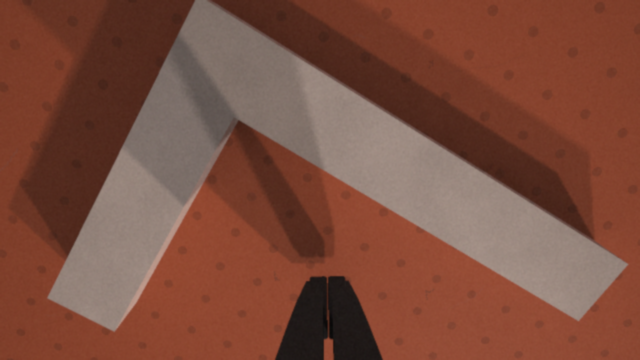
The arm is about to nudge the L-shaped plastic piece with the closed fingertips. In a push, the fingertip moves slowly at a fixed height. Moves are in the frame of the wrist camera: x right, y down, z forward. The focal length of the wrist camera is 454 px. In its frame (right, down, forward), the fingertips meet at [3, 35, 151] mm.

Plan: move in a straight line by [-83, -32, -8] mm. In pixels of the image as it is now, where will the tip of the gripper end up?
[62, 190]

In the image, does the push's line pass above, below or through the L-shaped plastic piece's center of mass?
Below it

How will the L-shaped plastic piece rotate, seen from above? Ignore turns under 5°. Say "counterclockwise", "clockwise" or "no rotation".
clockwise

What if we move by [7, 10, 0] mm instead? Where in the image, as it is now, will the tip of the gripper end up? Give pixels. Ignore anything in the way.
[348, 315]

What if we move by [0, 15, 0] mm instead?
[327, 331]
